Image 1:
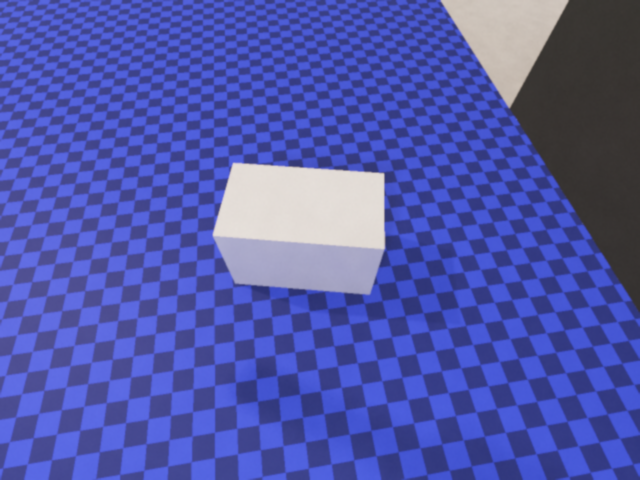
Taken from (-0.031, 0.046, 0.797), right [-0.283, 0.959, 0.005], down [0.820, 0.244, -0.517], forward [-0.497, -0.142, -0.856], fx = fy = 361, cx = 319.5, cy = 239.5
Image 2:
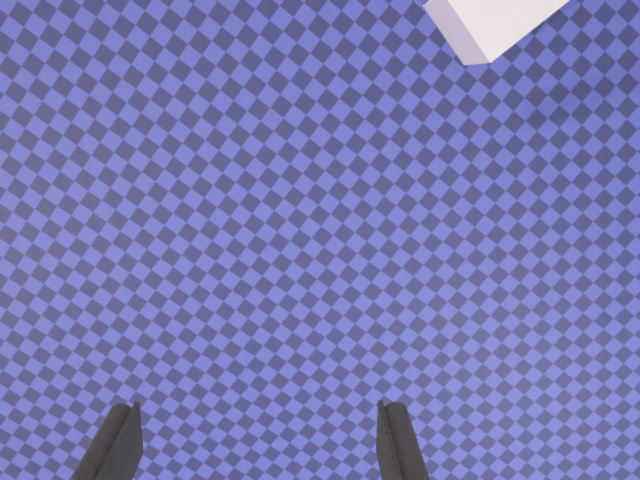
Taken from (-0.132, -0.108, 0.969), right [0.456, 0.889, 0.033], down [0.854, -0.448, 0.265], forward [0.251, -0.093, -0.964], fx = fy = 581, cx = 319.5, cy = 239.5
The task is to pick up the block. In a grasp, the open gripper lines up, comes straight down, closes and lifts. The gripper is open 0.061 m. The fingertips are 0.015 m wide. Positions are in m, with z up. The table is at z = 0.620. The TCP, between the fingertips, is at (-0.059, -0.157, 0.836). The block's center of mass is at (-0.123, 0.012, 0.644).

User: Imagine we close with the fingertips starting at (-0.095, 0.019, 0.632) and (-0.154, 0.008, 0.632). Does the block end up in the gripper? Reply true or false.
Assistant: true
